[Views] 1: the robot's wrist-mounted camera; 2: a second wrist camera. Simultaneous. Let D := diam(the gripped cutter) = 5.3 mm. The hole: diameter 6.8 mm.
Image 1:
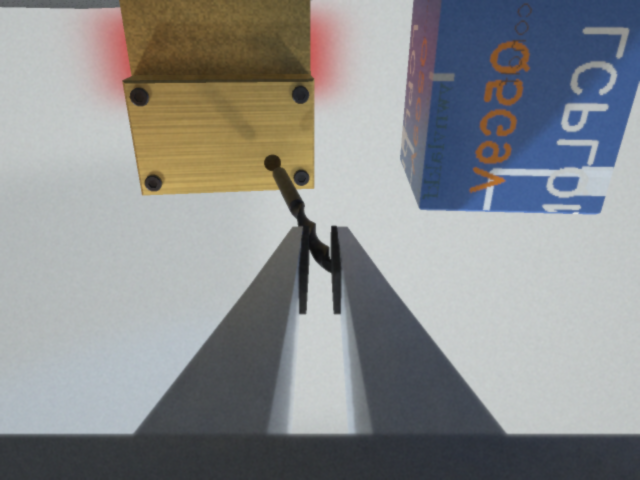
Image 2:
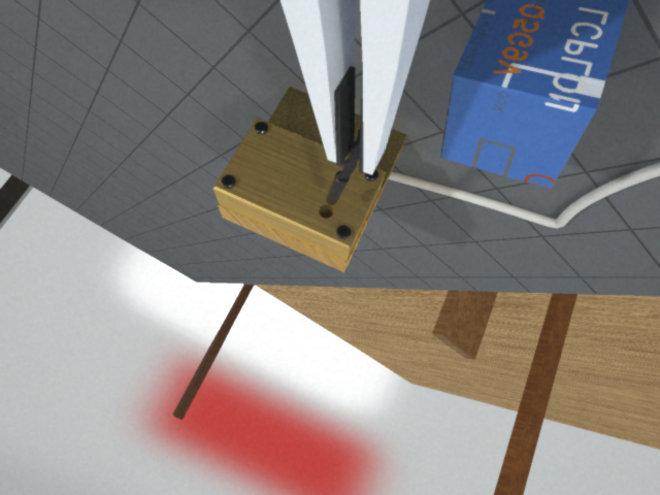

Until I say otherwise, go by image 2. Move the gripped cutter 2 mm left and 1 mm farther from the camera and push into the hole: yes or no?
No. Tilt the gripped cutter's tail end 6° left and 8° farther from the camera, pivoting on its leading end. Then make that move, and guide it straight in.
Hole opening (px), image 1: x=272, y=162
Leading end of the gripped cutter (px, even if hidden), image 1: x=279, y=173
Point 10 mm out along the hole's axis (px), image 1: x=273, y=170
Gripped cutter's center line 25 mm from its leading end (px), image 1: x=294, y=203
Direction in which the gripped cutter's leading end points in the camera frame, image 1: [-0.28, -0.51, 0.82]
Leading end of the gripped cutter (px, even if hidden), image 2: x=331, y=199
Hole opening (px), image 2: x=326, y=211
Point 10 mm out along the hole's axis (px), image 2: x=327, y=201
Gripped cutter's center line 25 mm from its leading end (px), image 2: x=341, y=179
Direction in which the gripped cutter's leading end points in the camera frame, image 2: [-0.14, 0.20, 0.97]
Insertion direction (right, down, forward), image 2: [-0.05, 0.35, 0.94]
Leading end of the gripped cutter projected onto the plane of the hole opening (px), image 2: x=329, y=212
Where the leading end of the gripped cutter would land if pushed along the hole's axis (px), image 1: x=277, y=162

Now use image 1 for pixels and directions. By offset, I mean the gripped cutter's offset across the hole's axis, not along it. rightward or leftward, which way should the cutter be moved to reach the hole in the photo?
leftward

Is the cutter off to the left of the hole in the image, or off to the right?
It's off to the right.
